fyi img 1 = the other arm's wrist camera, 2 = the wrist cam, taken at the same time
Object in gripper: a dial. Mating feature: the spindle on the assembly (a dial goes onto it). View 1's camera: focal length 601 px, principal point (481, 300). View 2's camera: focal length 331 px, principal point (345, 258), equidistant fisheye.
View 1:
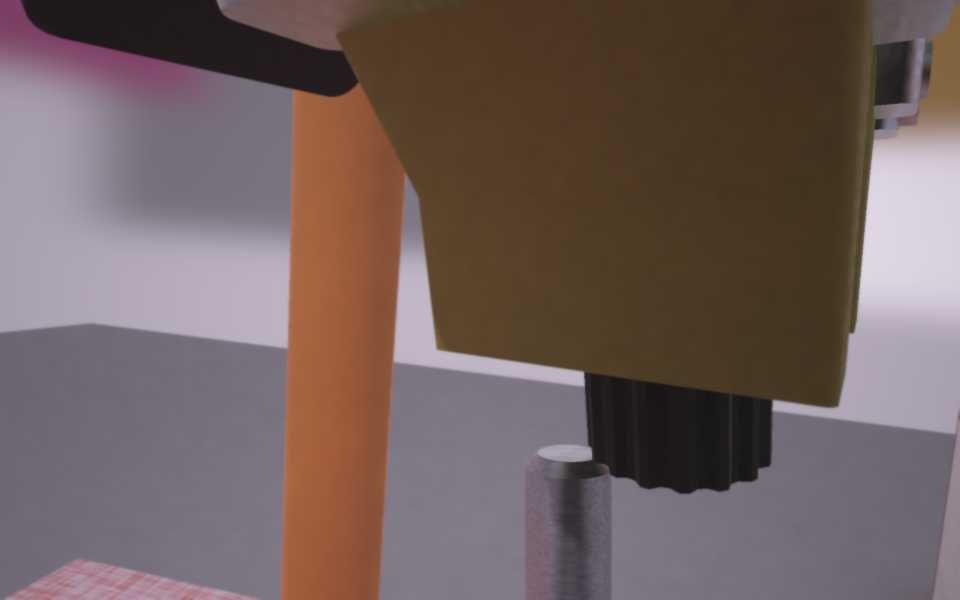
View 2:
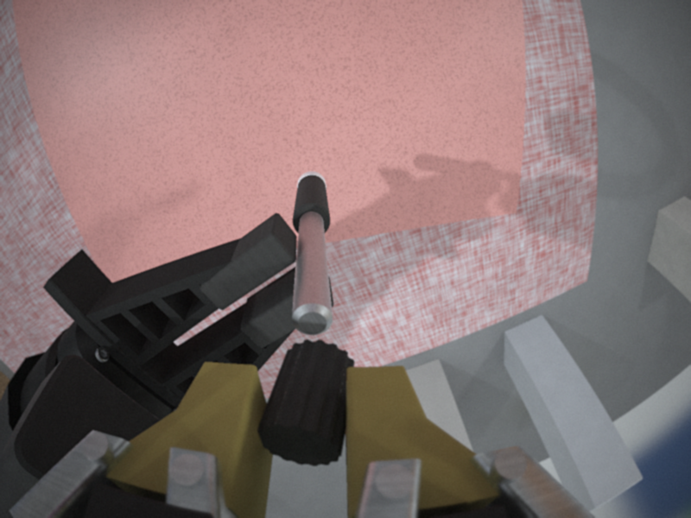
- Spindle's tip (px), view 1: (567, 452)
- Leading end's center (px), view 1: (676, 445)
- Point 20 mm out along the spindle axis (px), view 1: (567, 240)
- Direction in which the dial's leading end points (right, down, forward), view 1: [0.10, 0.96, 0.24]
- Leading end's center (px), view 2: (320, 364)
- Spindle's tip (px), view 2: (312, 323)
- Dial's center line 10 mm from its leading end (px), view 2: (309, 403)
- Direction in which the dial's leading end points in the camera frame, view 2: [0.14, -0.50, 0.86]
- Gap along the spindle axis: 1.9 mm
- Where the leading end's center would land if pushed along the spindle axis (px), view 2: (319, 358)
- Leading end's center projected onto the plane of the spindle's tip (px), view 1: (676, 466)
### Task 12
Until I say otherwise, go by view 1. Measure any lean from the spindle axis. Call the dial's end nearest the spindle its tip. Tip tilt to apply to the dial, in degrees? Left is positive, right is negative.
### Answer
+2°
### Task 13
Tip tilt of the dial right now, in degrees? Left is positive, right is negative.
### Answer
-2°
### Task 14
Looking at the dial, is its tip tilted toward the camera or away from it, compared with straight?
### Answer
away
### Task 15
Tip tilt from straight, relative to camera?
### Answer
14° away from the camera.
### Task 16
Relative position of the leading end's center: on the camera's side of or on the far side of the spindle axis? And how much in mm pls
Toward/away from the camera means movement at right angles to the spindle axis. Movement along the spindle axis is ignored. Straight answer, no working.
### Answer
2.4 mm to the camera's side
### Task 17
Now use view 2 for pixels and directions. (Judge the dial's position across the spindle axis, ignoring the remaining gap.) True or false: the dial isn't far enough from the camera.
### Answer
False
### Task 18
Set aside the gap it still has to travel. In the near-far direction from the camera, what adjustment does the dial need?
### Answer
Move it nearer the camera.
